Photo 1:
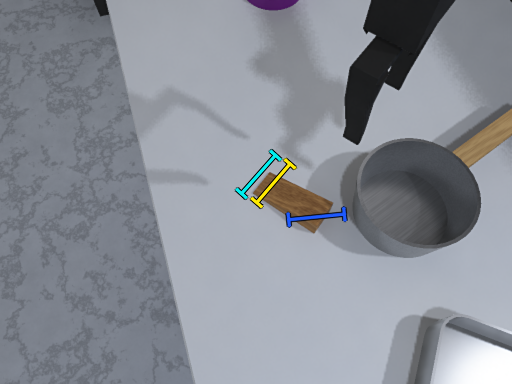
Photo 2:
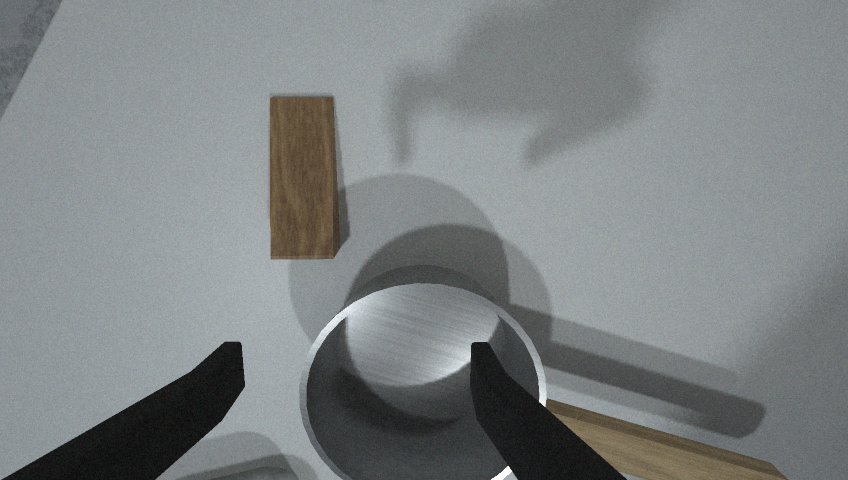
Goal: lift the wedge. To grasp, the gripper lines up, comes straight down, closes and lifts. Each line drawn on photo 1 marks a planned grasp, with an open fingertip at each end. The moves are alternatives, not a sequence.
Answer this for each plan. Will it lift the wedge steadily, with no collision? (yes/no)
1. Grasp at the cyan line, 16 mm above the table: no
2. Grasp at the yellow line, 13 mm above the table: no
